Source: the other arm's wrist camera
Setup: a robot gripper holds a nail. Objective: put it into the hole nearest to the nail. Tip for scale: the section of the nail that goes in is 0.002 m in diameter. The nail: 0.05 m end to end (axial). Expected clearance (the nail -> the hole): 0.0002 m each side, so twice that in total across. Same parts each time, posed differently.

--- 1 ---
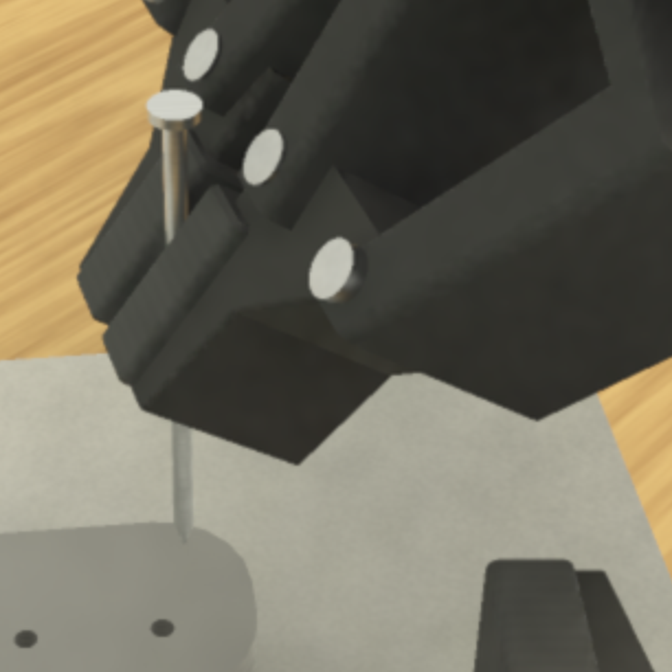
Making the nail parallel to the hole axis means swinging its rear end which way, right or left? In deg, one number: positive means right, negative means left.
0.0

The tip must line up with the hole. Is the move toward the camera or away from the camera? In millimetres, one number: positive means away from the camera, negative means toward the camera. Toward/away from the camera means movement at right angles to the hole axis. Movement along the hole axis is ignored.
-0.6

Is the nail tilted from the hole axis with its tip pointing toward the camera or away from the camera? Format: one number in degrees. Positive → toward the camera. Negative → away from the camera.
0.0

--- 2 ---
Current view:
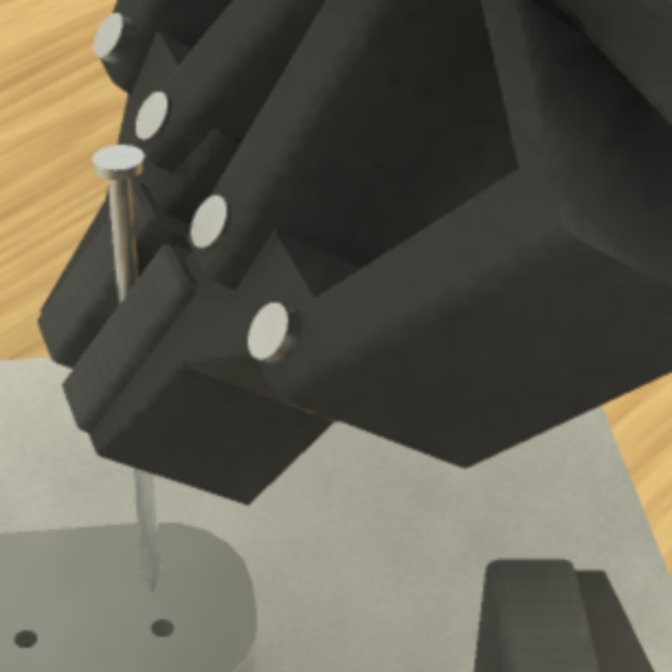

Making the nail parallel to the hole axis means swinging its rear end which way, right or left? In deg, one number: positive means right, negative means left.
1.7

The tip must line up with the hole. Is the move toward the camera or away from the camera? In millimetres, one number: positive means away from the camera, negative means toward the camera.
-2.7

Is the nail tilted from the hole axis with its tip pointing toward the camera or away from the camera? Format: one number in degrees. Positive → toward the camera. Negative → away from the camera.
5.6

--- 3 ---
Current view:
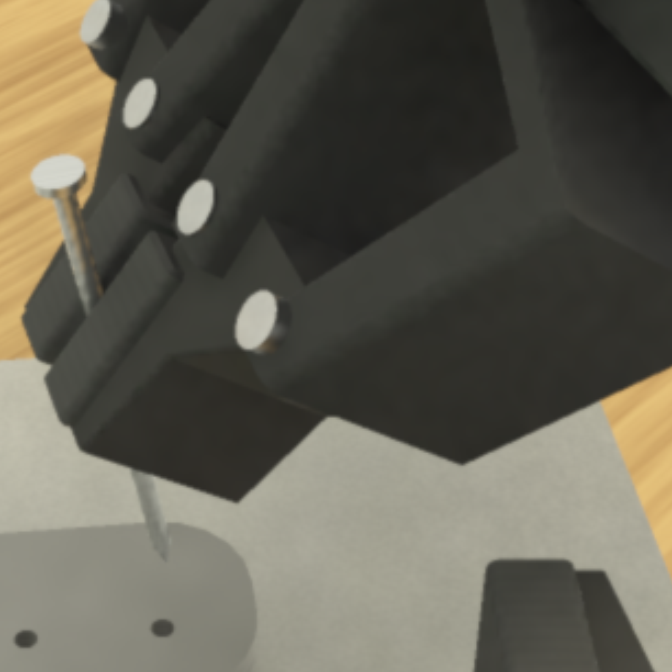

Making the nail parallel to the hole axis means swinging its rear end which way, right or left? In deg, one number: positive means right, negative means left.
9.0

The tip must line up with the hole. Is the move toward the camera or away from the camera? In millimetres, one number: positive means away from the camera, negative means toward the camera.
-2.7

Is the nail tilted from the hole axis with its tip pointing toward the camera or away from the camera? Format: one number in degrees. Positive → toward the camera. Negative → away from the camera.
-3.5
